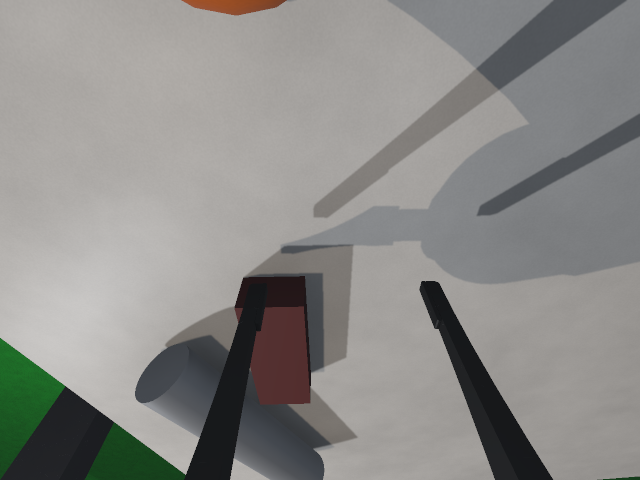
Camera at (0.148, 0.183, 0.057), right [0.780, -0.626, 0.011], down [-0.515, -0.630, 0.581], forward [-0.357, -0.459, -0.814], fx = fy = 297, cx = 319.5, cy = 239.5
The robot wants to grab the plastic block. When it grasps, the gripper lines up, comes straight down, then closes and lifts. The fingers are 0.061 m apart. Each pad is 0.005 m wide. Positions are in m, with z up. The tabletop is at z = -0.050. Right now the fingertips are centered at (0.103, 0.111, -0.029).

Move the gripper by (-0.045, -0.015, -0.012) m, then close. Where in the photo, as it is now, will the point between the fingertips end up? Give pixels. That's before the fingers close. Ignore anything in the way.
(288, 327)

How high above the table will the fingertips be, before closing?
0.010 m

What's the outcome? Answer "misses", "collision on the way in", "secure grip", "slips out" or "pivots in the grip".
secure grip
